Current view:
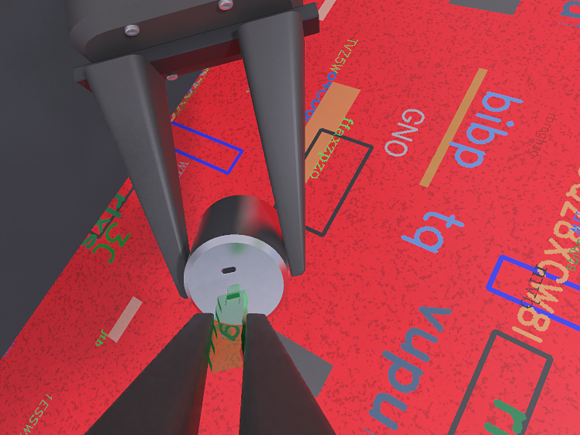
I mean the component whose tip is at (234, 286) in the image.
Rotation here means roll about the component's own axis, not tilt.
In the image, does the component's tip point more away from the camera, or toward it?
Away

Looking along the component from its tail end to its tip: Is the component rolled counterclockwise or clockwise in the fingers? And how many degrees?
Counterclockwise, 15°

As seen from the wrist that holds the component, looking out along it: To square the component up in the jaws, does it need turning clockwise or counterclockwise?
Clockwise

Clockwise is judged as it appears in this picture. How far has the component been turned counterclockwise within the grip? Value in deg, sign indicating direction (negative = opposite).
15

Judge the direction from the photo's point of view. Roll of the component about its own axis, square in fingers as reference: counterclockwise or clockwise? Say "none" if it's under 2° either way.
Counterclockwise
